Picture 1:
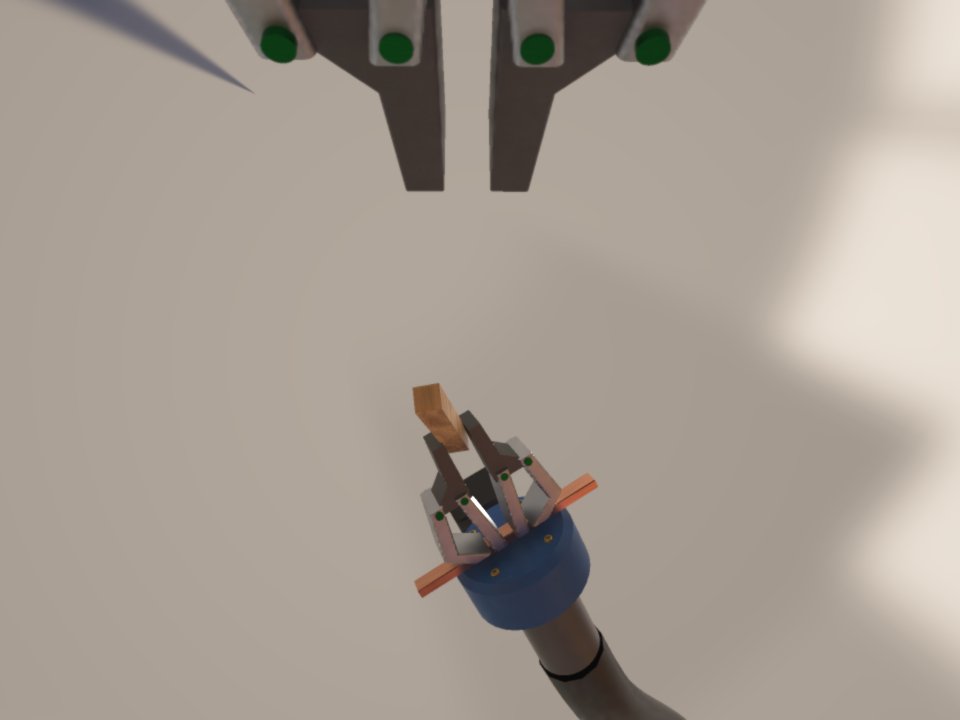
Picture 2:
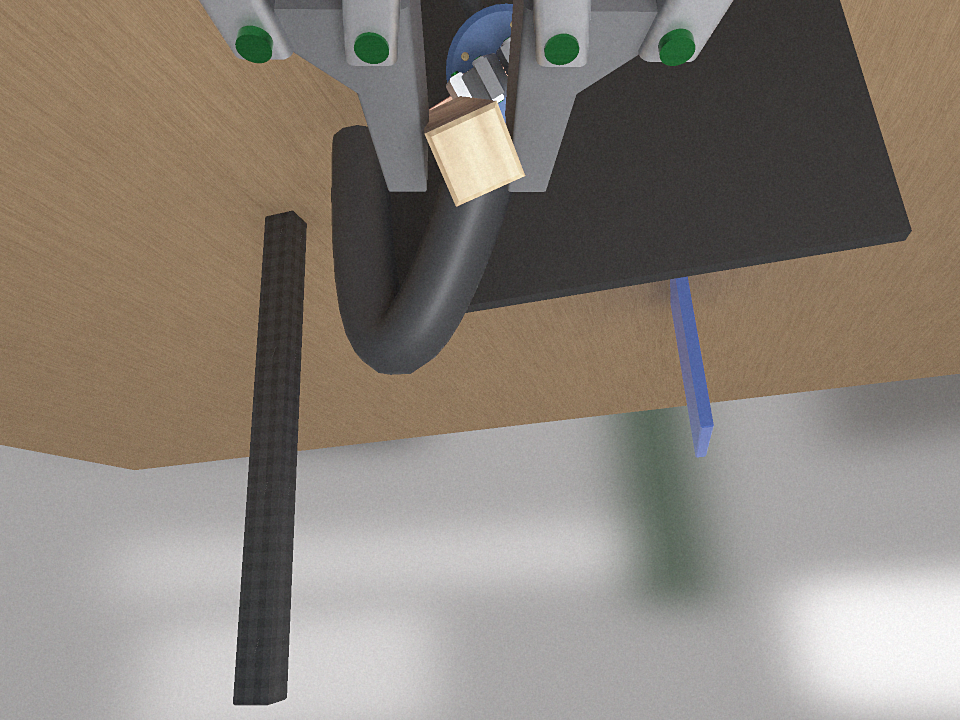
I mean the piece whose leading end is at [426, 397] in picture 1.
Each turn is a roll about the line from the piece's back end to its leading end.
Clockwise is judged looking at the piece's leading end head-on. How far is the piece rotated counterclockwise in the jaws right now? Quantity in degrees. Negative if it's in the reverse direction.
-23

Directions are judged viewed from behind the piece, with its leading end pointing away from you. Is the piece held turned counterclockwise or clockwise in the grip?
counterclockwise

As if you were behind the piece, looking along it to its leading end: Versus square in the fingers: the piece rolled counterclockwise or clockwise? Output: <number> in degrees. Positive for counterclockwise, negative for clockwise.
23
